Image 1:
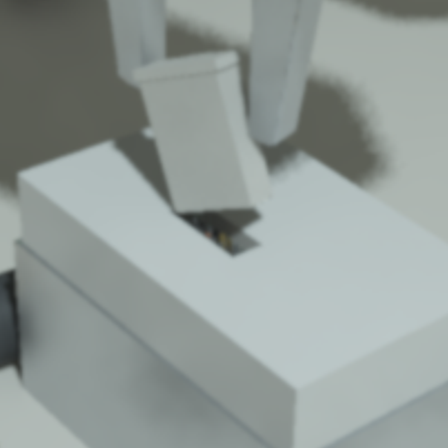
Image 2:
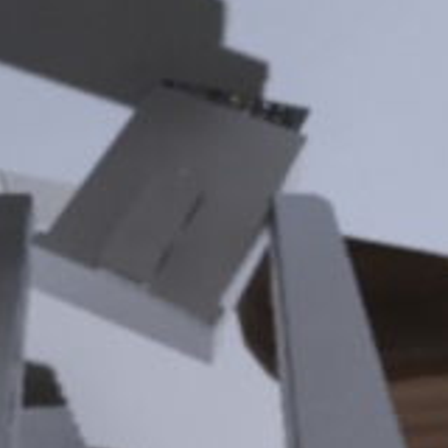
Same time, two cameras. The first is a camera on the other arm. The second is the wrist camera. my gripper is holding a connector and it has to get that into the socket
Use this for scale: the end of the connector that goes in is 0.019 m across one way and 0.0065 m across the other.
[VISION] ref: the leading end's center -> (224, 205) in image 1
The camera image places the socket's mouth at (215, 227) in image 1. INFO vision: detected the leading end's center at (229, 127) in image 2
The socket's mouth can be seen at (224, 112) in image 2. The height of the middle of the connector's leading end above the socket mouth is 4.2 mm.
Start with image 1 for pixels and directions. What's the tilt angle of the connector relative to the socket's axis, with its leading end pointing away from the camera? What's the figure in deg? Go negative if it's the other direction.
-19
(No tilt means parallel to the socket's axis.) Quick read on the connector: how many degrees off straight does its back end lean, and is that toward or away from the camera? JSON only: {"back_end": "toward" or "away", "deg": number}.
{"back_end": "away", "deg": 19}
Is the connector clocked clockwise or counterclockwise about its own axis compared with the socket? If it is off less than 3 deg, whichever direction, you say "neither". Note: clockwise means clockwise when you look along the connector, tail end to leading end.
counterclockwise
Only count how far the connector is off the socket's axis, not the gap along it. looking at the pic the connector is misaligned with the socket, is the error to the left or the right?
to the right
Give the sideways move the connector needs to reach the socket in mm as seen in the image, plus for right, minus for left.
-1.6 mm
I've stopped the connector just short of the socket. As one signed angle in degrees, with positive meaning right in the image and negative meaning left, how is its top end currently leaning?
-16°
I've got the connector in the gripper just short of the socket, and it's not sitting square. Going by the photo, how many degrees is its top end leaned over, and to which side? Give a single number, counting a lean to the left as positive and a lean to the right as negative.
16°
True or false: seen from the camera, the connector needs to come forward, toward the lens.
True
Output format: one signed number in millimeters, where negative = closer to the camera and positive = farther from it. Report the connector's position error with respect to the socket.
1.3
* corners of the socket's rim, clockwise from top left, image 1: (168, 211), (198, 199), (262, 244), (232, 257)
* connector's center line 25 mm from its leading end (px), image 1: (188, 74)
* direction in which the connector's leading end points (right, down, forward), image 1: [0.24, 0.94, 0.26]
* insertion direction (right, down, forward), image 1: [-0.06, 0.84, 0.55]
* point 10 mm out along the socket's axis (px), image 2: (224, 178)
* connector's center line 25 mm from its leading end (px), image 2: (131, 284)
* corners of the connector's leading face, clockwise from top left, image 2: (156, 80), (309, 134), (304, 175), (155, 121)
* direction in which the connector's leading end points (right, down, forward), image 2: [0.44, -0.52, 0.73]
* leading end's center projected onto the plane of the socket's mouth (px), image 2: (229, 100)
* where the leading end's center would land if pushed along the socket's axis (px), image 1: (224, 224)
